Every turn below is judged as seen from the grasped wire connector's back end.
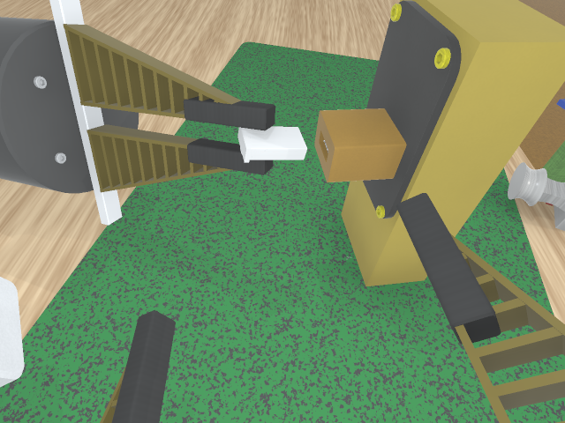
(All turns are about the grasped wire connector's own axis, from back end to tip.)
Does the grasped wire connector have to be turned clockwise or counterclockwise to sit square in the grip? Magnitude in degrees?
Counterclockwise, 22.9°
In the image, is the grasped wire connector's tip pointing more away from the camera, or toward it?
Away
